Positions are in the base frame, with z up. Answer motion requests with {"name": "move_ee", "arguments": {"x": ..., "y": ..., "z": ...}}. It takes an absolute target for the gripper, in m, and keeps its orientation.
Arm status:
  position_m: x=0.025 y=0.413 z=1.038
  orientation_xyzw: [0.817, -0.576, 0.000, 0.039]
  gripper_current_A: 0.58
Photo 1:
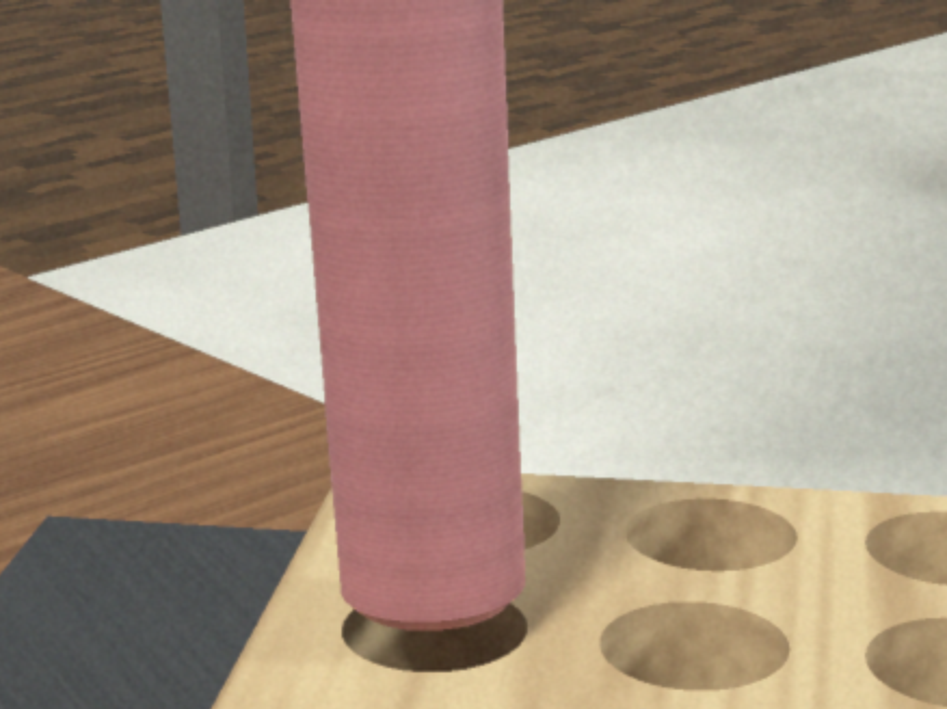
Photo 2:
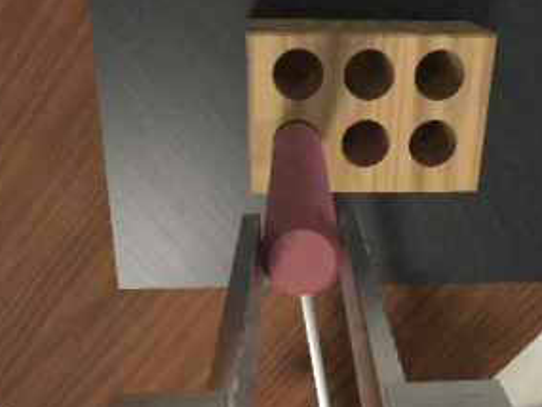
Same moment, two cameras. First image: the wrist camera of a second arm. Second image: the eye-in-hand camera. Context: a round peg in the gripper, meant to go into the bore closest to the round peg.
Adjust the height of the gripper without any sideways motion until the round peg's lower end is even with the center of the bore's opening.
{"name": "move_ee", "arguments": {"x": 0.025, "y": 0.413, "z": 1.035}}
